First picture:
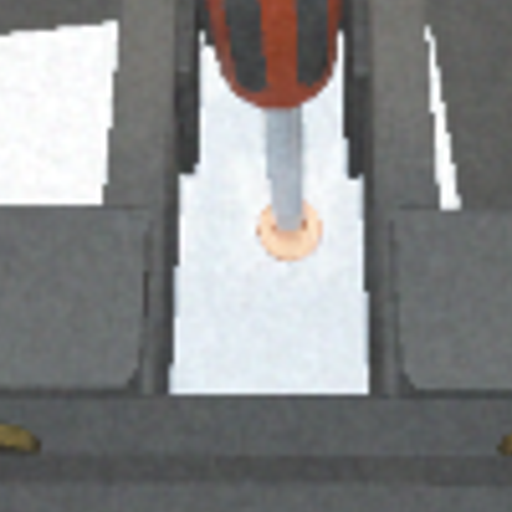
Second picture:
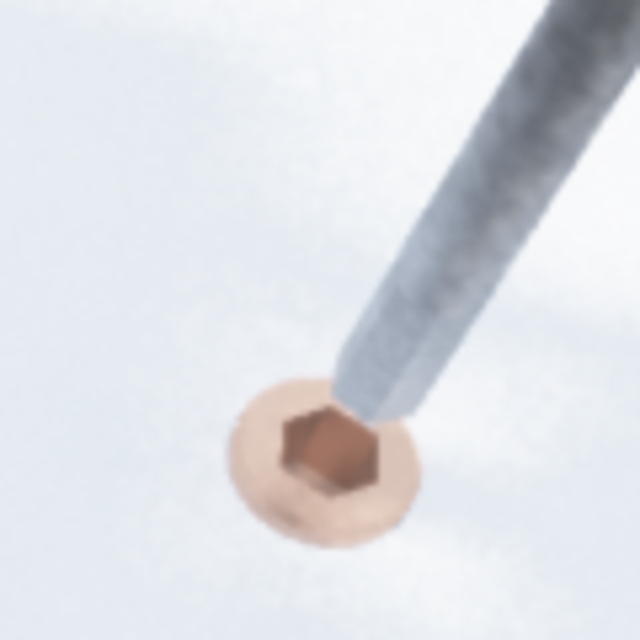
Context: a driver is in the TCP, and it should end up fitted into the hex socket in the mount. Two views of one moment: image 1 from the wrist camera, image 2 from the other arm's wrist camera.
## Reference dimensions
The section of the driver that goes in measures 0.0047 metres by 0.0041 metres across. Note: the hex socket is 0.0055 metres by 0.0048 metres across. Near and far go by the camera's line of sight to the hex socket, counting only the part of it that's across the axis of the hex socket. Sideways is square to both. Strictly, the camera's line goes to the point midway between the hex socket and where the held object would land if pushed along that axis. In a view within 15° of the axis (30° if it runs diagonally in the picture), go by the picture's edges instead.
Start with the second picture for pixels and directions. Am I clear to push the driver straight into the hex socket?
Not yet. Twist the driver 7° counterclockwise, as seen from its rear end. Then guide it straight in.
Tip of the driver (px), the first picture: (289, 217)
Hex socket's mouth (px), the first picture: (289, 227)
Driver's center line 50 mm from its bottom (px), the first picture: (281, 116)
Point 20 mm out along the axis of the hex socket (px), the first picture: (291, 196)
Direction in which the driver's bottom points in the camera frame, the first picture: [0.02, 0.35, 0.94]
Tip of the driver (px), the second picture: (373, 389)
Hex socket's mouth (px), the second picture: (330, 451)
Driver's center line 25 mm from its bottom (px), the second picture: (564, 81)
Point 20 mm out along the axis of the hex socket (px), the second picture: (465, 233)
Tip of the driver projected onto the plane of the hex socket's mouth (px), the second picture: (335, 450)
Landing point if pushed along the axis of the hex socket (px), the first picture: (288, 225)
